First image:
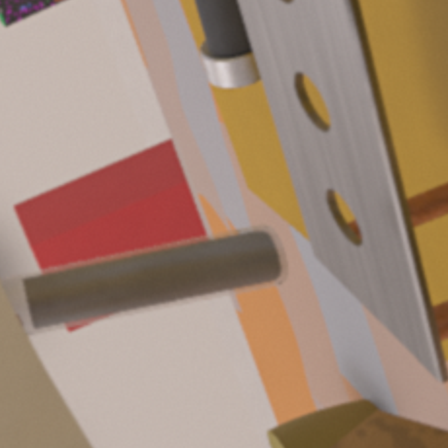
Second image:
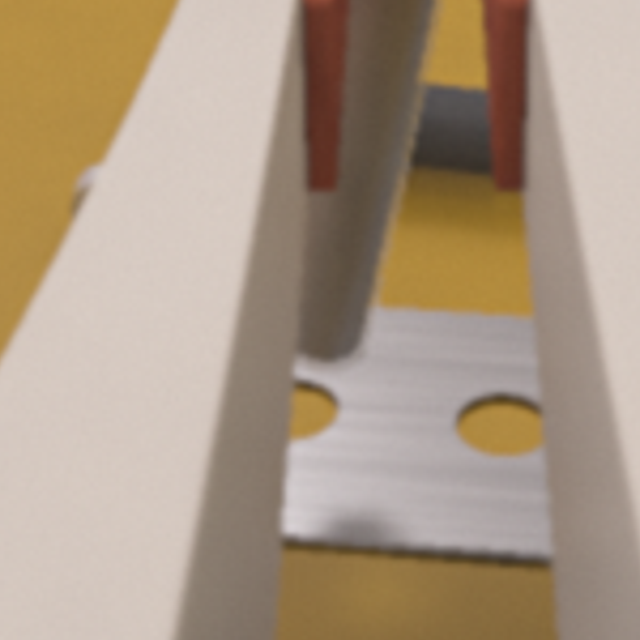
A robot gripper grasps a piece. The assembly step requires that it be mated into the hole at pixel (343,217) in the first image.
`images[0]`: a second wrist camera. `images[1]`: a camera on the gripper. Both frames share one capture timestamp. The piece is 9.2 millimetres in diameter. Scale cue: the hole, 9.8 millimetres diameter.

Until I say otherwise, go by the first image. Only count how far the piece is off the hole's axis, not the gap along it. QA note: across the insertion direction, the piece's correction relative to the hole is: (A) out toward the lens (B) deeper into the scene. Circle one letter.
B

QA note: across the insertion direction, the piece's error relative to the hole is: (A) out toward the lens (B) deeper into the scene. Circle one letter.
A

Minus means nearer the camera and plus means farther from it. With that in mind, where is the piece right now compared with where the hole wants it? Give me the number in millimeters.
-8.4 mm

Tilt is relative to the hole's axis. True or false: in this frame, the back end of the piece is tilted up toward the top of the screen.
True

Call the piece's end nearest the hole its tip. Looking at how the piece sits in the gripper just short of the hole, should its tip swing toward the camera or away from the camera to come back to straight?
Its tip should swing 4° toward the camera.

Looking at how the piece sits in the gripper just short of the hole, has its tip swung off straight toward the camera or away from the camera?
Its tip has swung 4° away from the camera.

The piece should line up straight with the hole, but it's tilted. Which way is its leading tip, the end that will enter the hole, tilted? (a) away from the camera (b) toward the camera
a

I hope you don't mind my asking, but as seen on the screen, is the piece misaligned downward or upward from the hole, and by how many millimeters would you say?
Downward, 1.2 mm

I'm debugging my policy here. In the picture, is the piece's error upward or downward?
Downward
